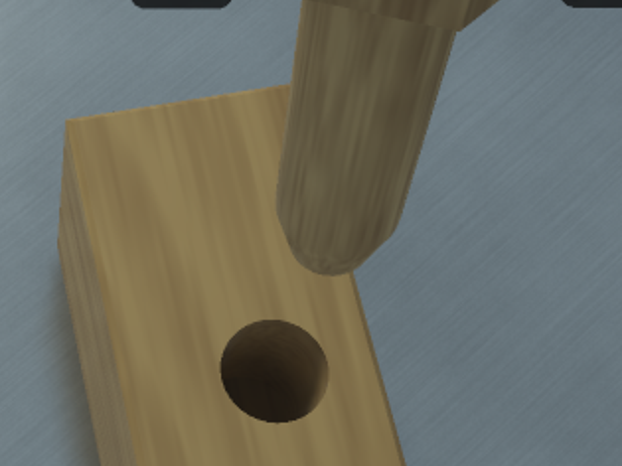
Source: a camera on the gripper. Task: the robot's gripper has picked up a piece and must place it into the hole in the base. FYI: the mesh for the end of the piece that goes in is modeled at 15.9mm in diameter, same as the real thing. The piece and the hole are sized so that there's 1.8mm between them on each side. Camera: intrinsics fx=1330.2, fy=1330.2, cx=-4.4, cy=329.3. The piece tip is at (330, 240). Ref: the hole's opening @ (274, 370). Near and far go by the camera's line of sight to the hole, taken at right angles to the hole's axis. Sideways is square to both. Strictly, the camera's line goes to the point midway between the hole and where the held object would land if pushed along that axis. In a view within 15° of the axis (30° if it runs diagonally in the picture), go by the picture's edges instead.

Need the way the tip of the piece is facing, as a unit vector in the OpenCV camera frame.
[0.11, 0.45, 0.89]

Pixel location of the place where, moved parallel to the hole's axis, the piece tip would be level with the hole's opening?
(253, 375)

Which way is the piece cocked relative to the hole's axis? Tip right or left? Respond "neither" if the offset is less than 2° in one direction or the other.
right

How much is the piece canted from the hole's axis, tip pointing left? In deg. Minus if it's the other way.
-9

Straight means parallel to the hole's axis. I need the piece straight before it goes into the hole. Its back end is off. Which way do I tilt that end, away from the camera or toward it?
Toward the camera.

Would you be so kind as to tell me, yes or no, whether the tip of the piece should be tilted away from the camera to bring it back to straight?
Yes

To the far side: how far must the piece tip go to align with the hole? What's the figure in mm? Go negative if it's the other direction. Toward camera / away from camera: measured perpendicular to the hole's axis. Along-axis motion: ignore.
2.8

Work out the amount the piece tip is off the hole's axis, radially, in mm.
4.0 mm
